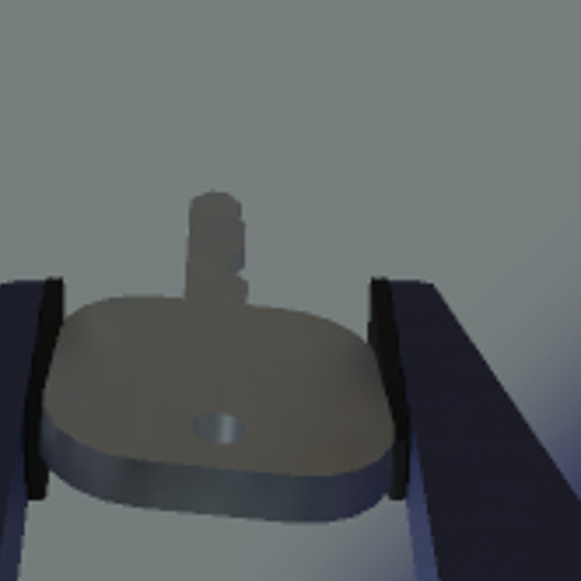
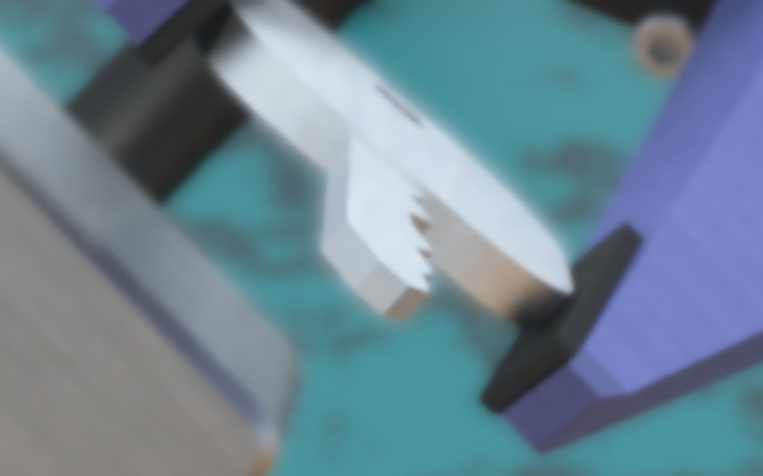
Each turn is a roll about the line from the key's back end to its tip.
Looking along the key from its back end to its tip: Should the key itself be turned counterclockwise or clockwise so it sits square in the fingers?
Counterclockwise
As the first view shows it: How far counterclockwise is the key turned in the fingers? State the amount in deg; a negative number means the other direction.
-5.2
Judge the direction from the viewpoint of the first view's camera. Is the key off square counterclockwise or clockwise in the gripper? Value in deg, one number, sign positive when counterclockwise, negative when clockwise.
-5.2
